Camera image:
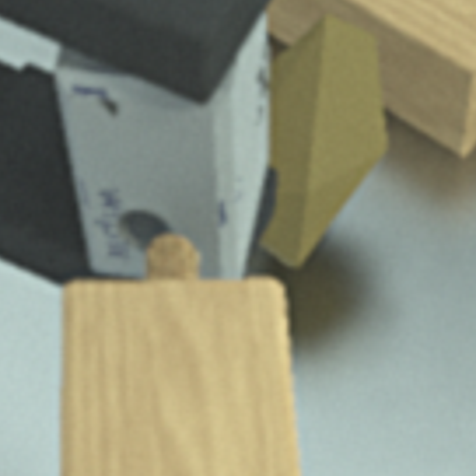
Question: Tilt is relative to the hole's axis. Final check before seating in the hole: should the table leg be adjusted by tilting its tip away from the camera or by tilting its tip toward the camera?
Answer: It should be adjusted by tilting its tip 16° toward the camera.
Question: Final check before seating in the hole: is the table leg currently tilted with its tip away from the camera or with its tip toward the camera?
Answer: It is tilted with its tip 16° away from the camera.
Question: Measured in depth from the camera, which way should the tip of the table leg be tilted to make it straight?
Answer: Toward the camera
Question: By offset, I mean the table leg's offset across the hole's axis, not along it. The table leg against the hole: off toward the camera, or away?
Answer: away
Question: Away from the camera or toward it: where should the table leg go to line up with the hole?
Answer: Toward it
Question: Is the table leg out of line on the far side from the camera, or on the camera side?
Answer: On the far side from the camera, 1.1 mm.
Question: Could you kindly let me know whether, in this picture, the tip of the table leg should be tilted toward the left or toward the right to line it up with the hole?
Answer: The tip should be tilted toward the right.
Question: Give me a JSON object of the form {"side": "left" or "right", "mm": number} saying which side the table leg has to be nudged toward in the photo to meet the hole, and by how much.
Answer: {"side": "left", "mm": 3.5}
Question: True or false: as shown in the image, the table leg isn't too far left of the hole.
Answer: True
